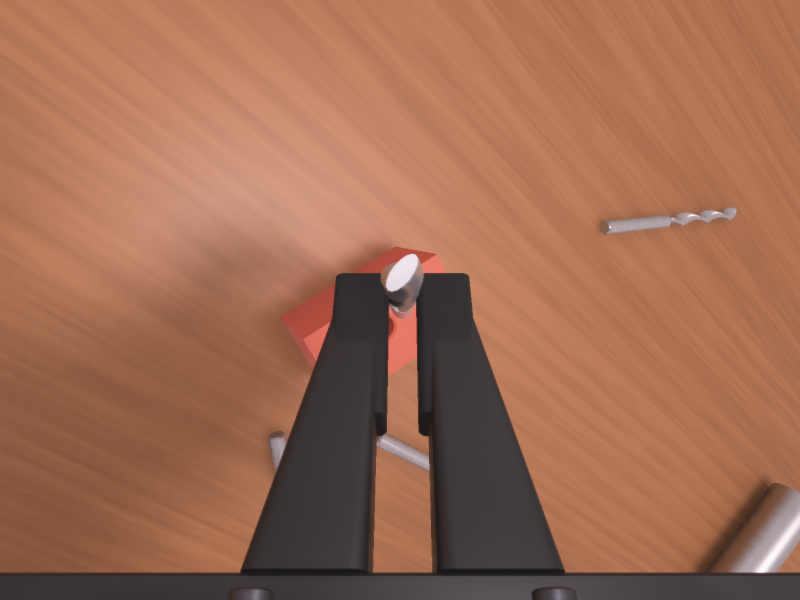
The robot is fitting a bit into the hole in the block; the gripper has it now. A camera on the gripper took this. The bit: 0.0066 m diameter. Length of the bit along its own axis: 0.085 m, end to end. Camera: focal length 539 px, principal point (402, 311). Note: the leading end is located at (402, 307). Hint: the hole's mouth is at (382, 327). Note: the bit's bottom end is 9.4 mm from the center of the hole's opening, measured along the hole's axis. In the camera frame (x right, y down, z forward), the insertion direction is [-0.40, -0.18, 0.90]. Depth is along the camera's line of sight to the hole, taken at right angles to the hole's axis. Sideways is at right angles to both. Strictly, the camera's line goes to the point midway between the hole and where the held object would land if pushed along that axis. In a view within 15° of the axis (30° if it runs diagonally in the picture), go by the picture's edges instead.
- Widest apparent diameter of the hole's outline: 27 px
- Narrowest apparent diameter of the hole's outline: 24 px
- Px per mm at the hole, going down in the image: 3.1
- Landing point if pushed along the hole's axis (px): (390, 302)
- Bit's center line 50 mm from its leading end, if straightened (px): (494, 347)
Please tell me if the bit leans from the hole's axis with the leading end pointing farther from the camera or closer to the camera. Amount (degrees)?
Farther, 27.5 degrees
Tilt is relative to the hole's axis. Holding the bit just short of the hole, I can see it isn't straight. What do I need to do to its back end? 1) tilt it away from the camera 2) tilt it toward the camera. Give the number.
1
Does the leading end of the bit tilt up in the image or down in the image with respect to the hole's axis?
Down
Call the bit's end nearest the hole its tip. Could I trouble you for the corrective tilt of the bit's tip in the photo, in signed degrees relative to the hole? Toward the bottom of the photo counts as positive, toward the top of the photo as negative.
-1.6°
